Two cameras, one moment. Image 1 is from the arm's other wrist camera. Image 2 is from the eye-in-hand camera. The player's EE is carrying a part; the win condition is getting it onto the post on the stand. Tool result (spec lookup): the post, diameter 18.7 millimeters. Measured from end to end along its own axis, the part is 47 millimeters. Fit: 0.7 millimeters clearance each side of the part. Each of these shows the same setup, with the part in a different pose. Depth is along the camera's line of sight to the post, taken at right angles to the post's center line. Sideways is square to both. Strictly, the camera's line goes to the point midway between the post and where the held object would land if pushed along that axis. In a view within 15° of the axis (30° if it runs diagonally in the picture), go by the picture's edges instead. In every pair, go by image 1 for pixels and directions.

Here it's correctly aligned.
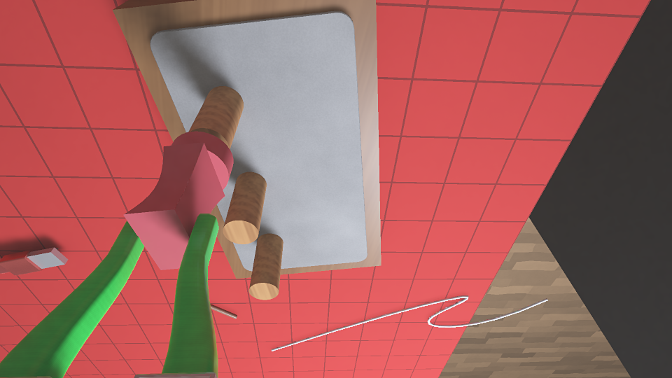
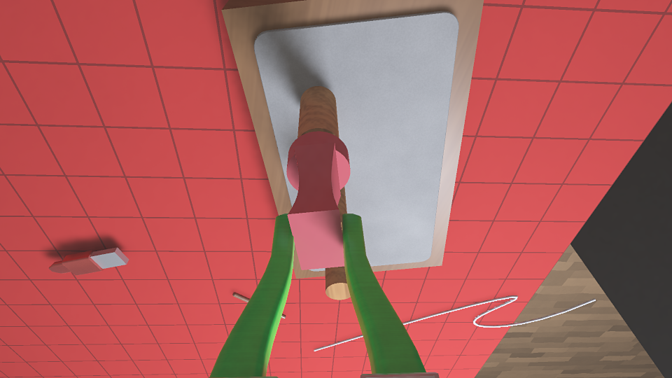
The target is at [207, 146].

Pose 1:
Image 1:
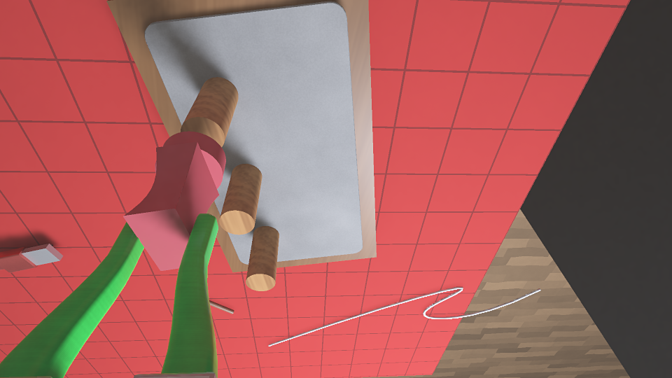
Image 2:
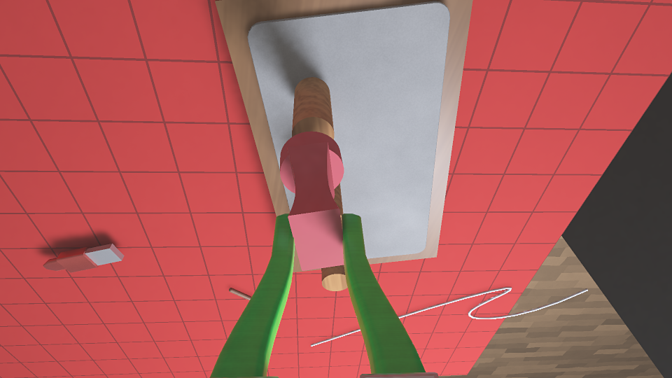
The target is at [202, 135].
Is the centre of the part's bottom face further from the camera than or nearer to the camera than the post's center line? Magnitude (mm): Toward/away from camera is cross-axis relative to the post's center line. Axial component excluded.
2.9 mm further
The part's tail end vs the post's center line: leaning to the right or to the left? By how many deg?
3 deg right
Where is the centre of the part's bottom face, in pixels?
[194, 157]
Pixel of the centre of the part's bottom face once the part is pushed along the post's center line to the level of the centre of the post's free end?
[201, 141]
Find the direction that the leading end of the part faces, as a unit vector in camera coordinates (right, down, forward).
[-0.11, -0.65, 0.76]

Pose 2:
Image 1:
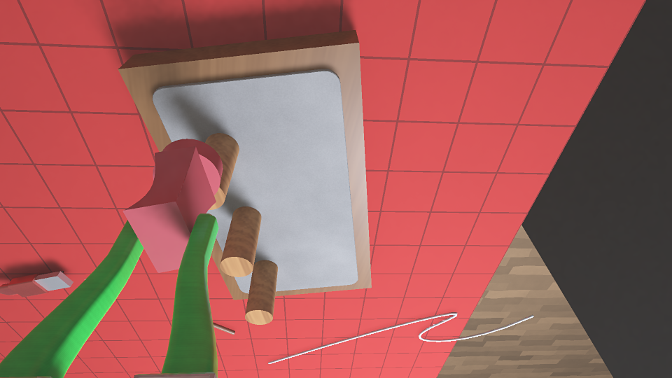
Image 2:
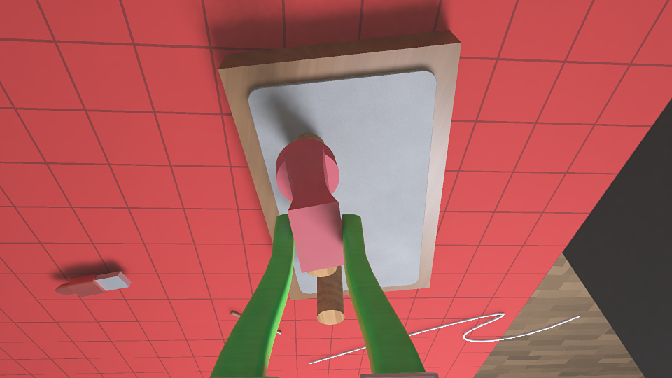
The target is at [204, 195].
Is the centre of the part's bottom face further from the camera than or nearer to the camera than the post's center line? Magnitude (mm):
19.5 mm nearer
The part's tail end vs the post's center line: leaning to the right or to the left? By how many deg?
3 deg right
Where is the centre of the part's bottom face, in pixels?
[191, 165]
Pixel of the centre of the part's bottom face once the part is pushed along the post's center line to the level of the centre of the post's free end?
[195, 158]
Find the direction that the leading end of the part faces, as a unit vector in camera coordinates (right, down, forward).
[-0.16, -0.55, 0.82]

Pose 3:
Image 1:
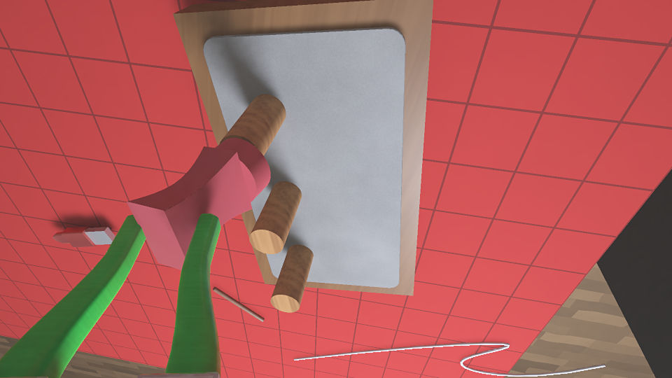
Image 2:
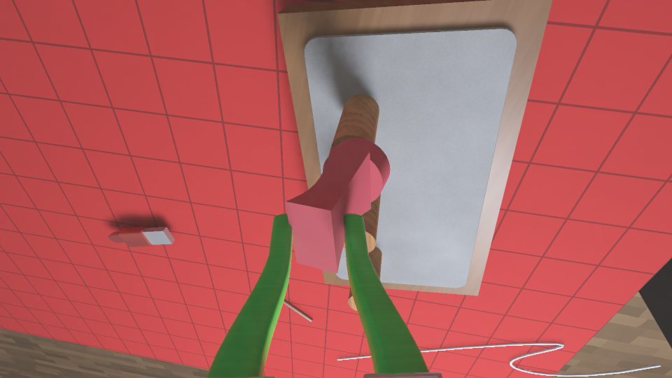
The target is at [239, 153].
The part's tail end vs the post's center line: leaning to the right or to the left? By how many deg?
12 deg left
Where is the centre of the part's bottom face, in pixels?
[244, 164]
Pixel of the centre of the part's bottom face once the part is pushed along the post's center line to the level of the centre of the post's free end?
[250, 155]
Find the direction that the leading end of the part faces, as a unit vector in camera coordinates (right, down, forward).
[0.38, -0.56, 0.74]
